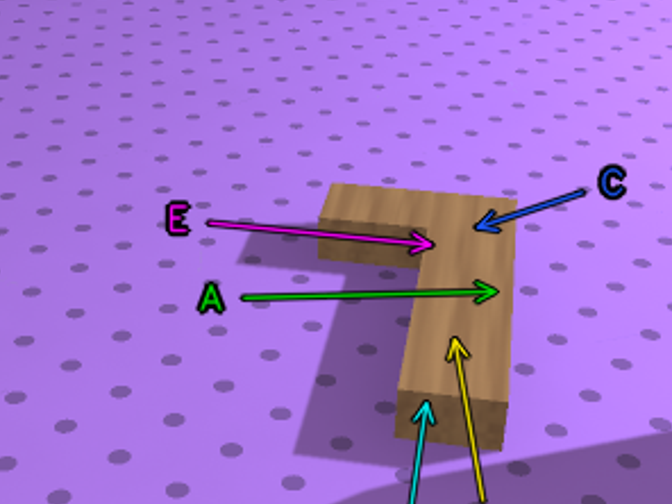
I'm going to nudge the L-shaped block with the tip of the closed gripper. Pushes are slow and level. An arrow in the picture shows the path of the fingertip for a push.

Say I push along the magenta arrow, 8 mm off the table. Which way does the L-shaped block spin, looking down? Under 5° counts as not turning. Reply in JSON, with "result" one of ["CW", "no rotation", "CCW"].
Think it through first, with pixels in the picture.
The push goes from (209, 223) to (430, 244).
In the picture, it goes mostly right.
The center of mass is at (441, 283). Projected to the push's height, it's at (442, 278).
The push's line passes above the center of mass.
Pushing right, above the center of mass, turns it clockwise.
Answer: {"result": "CW"}
